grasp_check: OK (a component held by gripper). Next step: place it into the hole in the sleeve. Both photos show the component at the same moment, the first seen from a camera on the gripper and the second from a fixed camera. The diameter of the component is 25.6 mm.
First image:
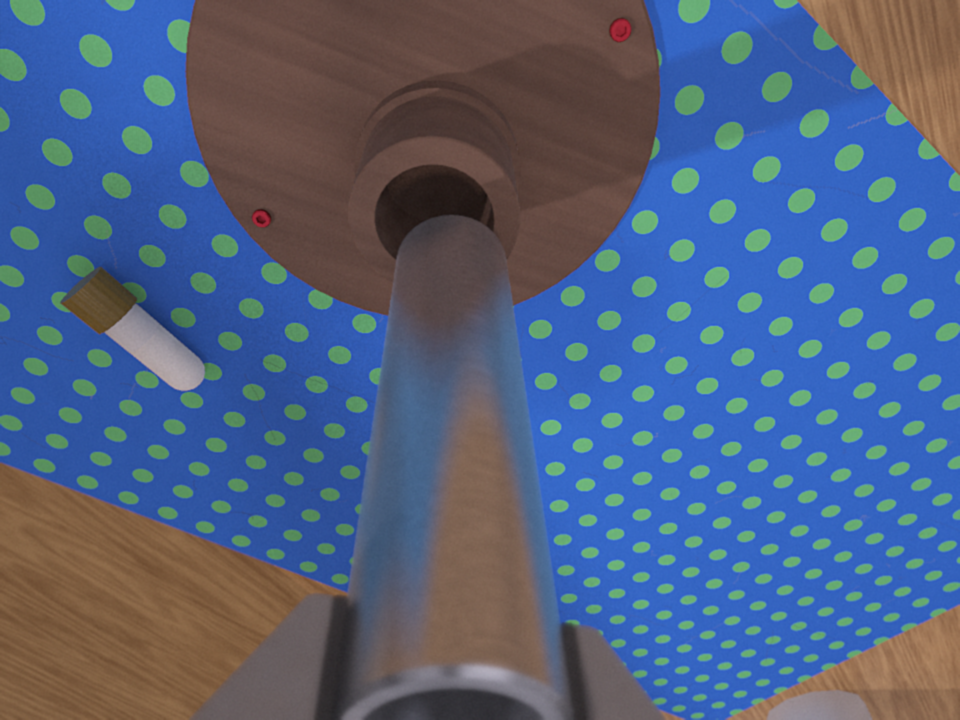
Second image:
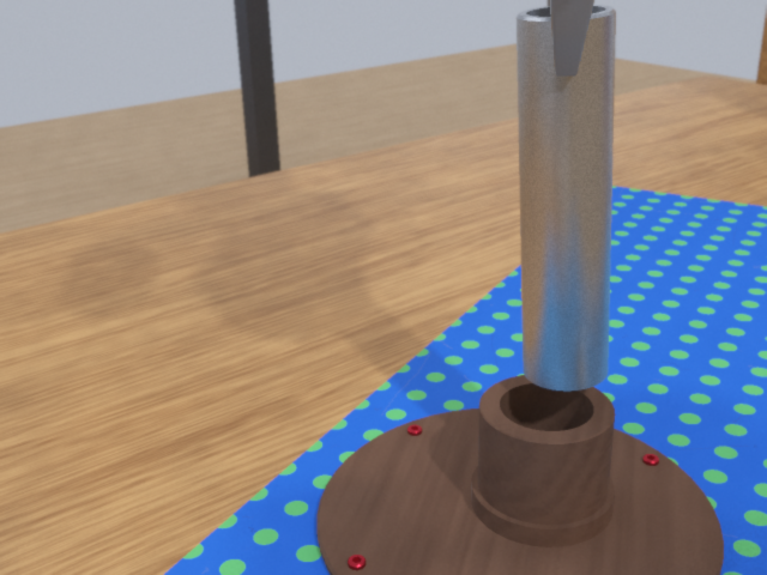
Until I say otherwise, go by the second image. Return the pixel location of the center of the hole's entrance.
(546, 405)
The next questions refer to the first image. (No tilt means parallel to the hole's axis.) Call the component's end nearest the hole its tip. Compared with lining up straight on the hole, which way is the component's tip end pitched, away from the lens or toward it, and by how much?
Away from the lens, 3.0°
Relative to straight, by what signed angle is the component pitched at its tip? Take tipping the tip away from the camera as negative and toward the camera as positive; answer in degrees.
-3.0°
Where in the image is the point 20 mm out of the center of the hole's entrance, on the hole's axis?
(431, 264)
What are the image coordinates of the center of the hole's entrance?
(434, 222)
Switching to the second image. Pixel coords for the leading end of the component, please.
(565, 369)
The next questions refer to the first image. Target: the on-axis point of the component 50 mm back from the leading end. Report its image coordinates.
(451, 401)
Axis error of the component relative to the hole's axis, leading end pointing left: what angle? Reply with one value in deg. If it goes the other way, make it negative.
0.5
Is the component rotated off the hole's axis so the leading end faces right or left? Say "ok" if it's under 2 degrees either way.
ok
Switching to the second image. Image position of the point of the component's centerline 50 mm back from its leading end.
(565, 215)
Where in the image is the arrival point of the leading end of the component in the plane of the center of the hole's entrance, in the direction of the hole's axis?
(563, 397)
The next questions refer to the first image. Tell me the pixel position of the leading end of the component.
(451, 266)
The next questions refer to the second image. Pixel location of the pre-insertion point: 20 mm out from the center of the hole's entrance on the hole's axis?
(549, 347)
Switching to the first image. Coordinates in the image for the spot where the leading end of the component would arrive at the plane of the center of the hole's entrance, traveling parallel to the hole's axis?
(452, 246)
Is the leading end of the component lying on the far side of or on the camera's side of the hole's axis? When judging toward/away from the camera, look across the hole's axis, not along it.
Far side
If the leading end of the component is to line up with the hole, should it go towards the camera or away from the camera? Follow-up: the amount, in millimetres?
Towards, 6.2 mm
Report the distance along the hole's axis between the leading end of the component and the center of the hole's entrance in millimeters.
9.8 mm
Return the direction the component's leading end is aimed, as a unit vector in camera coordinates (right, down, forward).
[-0.03, -0.58, 0.82]
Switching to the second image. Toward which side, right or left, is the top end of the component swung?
left
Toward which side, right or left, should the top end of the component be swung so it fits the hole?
right
